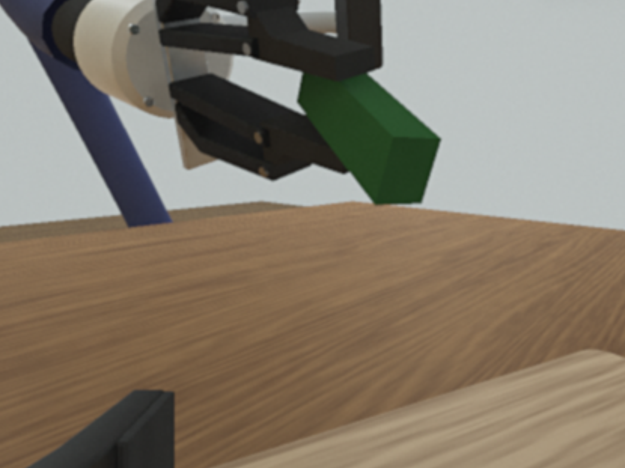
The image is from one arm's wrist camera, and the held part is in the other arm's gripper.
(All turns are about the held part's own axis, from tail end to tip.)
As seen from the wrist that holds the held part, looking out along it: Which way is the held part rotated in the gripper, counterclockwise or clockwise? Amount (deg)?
counterclockwise, 14 degrees
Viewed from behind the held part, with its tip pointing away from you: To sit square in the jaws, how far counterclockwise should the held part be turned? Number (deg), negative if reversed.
-14
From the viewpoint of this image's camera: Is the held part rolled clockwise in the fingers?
yes
